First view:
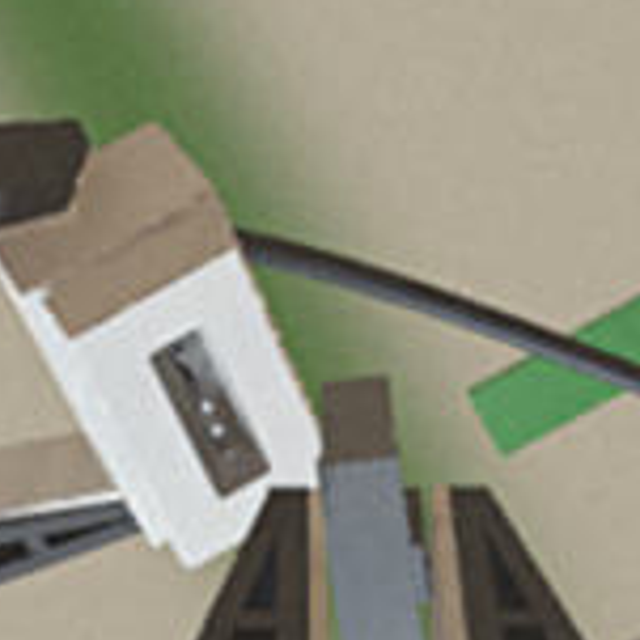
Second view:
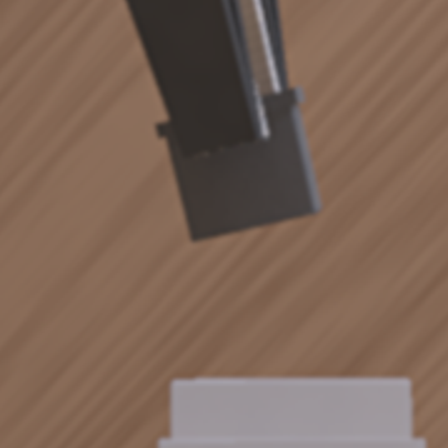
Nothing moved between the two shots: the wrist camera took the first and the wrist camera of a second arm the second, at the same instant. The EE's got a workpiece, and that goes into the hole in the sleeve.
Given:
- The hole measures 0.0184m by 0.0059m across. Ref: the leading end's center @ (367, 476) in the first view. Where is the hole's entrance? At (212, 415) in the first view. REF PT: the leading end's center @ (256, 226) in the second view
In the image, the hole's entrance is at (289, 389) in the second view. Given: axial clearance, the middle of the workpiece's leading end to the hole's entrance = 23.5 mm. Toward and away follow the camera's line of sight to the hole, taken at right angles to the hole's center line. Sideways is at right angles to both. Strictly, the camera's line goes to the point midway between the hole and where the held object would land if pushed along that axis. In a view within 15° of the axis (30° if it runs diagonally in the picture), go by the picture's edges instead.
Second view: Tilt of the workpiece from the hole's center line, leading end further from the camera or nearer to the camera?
Further
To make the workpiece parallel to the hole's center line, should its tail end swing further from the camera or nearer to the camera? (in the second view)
Further
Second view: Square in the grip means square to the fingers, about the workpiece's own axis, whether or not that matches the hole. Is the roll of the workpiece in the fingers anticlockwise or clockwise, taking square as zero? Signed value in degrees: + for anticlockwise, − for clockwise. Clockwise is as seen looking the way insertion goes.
+7
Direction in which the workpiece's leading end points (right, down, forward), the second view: [0.24, 0.94, 0.24]
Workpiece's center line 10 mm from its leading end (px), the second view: (239, 153)
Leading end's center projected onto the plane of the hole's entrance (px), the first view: (260, 345)
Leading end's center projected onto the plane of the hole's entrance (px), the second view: (257, 396)
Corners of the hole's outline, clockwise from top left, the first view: (146, 355), (204, 322), (274, 471), (219, 502)
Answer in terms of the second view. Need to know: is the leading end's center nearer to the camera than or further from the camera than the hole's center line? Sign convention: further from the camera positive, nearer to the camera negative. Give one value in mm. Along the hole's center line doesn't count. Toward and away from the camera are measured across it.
+6.6
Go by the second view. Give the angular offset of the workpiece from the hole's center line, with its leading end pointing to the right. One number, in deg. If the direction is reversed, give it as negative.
+13
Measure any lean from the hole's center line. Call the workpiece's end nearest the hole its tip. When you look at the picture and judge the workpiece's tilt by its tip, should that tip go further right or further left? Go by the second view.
The tip should go further left.
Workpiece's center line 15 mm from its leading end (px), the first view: (372, 569)
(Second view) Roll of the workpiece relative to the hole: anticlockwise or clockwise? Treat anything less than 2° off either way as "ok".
Clockwise
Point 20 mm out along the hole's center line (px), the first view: (297, 530)
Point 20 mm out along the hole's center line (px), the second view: (288, 238)
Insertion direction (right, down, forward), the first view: [-0.36, -0.51, 0.78]
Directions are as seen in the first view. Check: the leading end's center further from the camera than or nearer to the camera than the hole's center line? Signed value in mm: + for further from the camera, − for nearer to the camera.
-2.9
